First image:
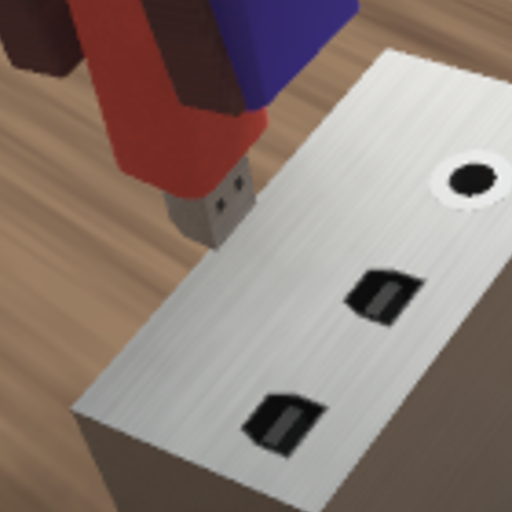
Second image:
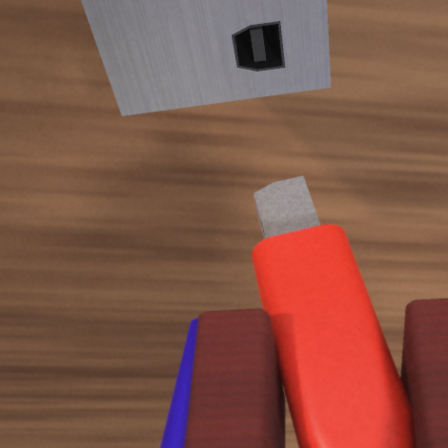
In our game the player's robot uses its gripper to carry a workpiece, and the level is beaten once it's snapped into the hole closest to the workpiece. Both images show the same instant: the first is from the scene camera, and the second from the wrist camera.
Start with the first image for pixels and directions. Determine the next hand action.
Swing the workpiece's tail end 3 degrees to the left and 6 degrees away from the viewer, pivoting on its tip. Then guide it straight in.
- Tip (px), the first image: (210, 216)
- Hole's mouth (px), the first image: (281, 421)
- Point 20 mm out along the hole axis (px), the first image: (247, 317)
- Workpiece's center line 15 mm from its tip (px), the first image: (188, 123)
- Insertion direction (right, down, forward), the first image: [0.15, 0.64, 0.75]
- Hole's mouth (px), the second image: (258, 48)
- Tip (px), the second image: (280, 199)
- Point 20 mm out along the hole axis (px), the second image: (268, 119)
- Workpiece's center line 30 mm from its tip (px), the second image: (336, 379)
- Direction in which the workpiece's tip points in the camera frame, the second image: [-0.24, -0.77, 0.59]
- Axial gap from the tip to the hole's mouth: 37.6 mm
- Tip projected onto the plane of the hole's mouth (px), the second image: (259, 51)
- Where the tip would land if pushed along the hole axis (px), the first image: (278, 424)
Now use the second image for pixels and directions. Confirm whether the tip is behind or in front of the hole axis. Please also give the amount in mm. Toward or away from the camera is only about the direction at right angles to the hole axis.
Behind, 0.6 mm
